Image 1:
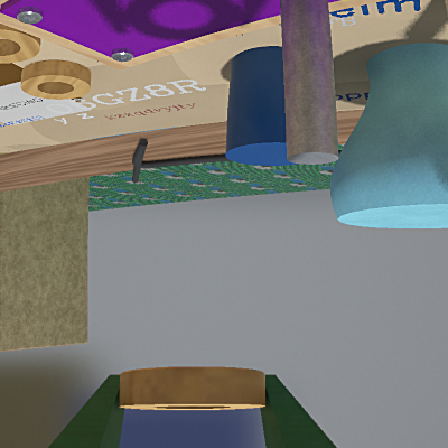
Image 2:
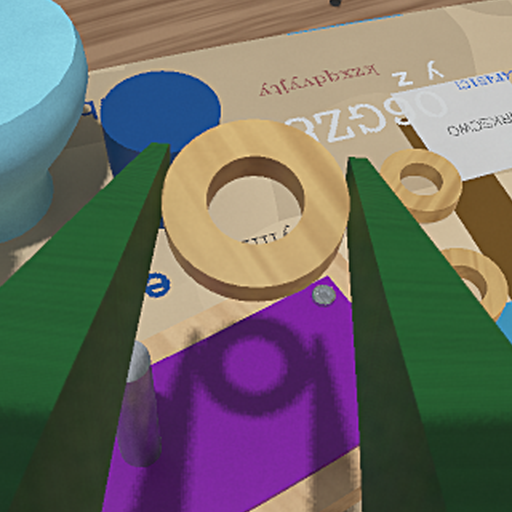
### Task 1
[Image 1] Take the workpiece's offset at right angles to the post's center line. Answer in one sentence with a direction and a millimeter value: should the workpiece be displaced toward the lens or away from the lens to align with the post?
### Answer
It should be displaced 2 mm toward the lens.
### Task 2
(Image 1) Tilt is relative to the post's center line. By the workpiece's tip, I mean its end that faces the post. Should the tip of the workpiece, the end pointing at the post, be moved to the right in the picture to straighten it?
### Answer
Yes
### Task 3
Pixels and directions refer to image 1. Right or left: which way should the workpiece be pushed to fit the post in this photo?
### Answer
It should be pushed to the right.
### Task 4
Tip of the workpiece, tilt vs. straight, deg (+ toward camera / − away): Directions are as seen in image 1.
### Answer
-14°
